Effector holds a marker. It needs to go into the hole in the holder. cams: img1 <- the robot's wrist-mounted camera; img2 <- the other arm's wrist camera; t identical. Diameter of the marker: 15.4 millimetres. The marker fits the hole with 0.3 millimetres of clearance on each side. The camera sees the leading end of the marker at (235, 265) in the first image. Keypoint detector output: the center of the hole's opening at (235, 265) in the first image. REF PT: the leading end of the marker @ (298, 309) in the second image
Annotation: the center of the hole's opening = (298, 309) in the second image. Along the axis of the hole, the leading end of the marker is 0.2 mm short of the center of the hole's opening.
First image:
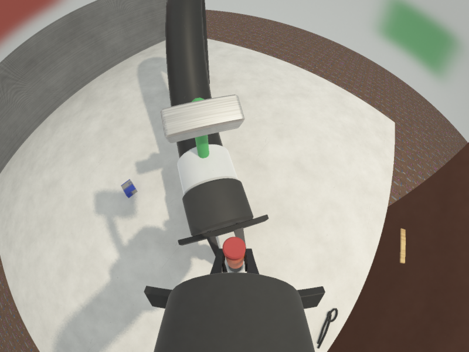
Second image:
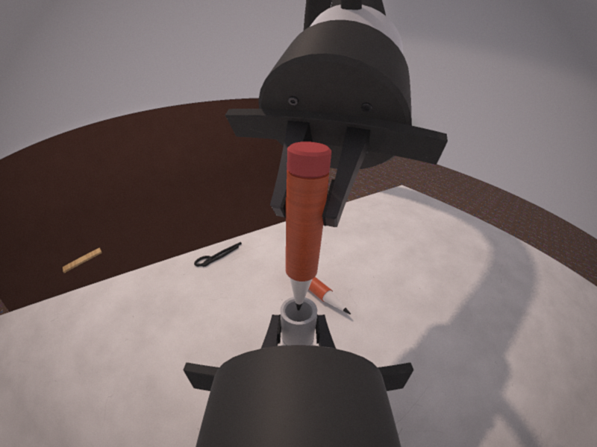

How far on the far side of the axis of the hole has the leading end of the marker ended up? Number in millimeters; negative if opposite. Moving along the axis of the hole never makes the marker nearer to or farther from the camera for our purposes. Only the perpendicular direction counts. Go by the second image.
0.1
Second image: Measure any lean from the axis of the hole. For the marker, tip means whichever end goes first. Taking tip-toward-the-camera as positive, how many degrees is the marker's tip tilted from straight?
-4 degrees
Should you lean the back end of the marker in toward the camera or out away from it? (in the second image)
away
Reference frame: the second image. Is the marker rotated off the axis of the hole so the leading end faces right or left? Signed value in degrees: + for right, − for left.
-1
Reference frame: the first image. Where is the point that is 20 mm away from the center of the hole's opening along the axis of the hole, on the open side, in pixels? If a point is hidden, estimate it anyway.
(236, 263)
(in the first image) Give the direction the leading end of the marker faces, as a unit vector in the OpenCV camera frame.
[0.02, 0.57, 0.82]
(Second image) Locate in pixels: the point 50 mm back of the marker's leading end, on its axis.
(303, 241)
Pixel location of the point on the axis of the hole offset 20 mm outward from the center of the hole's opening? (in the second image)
(299, 285)
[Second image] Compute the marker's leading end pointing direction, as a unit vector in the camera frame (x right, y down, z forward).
[-0.04, 0.83, 0.56]
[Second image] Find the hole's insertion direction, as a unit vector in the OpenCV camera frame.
[-0.02, 0.86, 0.50]
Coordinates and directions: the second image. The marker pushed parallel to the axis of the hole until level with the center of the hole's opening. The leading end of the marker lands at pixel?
(298, 309)
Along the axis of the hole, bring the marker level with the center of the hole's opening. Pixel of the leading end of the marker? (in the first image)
(235, 265)
